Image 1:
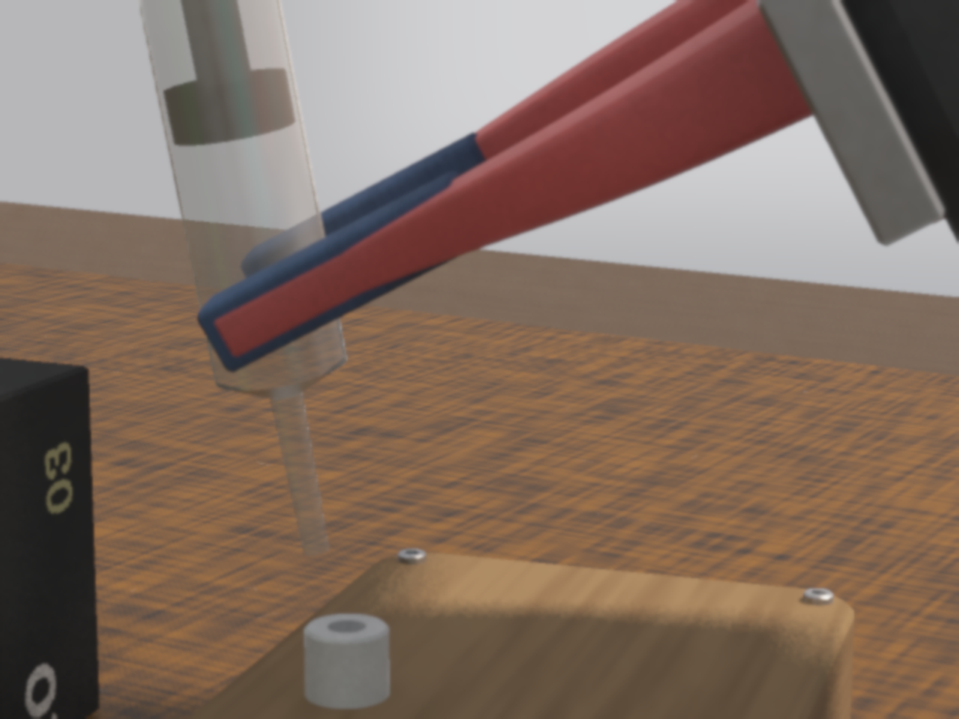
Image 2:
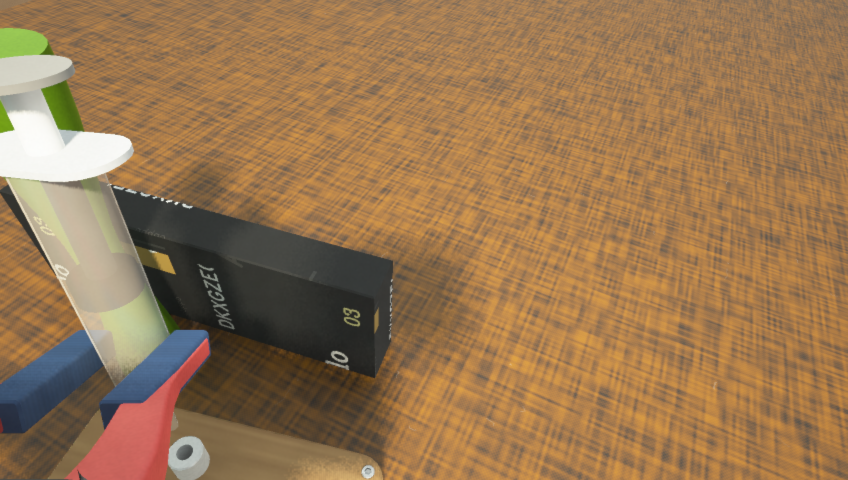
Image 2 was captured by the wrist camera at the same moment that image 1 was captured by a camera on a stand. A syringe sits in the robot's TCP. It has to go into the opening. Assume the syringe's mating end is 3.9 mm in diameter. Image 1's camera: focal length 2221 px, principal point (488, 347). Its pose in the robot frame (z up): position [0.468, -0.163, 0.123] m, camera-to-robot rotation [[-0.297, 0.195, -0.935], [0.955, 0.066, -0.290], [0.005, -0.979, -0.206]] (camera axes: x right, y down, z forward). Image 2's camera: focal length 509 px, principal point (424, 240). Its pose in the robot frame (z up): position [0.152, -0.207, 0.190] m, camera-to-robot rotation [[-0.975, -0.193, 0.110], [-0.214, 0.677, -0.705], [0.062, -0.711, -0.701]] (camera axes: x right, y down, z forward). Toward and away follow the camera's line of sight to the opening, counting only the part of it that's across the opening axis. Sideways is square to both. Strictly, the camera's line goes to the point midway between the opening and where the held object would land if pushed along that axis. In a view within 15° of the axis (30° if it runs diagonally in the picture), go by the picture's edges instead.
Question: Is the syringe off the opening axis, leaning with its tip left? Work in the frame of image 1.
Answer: no

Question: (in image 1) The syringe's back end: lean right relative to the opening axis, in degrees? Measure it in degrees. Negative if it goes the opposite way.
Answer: -10

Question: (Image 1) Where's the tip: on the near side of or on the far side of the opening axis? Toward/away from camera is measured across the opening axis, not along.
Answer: near side

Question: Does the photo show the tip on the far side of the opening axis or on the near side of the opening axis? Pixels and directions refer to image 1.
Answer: near side

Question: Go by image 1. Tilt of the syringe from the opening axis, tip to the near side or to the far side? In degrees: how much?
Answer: far side, 2°

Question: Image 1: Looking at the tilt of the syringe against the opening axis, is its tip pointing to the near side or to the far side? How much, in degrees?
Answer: far side, 2°

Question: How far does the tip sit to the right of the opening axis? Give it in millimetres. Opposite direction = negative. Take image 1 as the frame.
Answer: -4

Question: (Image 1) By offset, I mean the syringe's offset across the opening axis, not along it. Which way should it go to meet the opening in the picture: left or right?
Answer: Right
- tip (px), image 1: (316, 551)
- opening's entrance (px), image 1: (346, 626)
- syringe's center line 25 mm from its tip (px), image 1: (277, 352)
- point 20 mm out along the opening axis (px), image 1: (345, 467)
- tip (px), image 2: (172, 426)
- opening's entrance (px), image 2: (184, 452)
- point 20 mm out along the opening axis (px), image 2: (164, 421)
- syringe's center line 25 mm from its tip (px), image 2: (146, 368)
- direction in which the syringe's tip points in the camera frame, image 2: [-0.01, 0.82, 0.58]
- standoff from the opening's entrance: 10 mm
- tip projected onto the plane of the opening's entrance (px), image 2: (182, 441)
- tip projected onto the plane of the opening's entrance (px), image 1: (317, 630)

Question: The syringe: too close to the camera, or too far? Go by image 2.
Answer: Too far
